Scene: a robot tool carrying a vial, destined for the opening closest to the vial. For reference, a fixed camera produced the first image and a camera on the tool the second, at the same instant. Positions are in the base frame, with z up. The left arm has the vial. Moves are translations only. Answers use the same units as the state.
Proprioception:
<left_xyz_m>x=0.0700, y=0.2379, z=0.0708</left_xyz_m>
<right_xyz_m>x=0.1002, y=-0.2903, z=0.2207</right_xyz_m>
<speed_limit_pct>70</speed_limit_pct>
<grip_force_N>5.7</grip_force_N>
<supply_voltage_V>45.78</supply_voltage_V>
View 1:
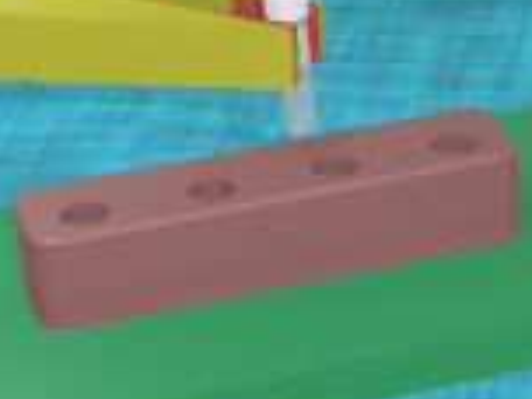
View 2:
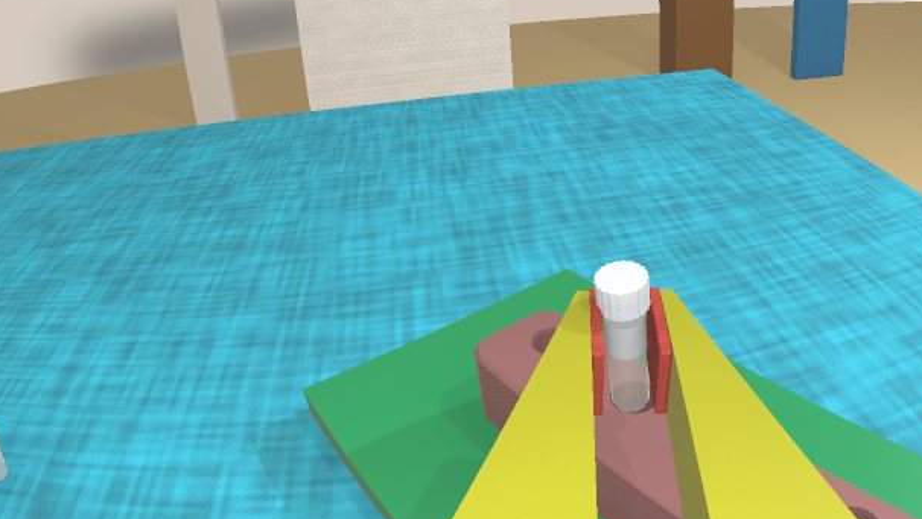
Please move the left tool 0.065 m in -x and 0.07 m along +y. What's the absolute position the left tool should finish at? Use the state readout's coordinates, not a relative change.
x=0.0050, y=0.3079, z=0.0708
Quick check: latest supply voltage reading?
45.78 V
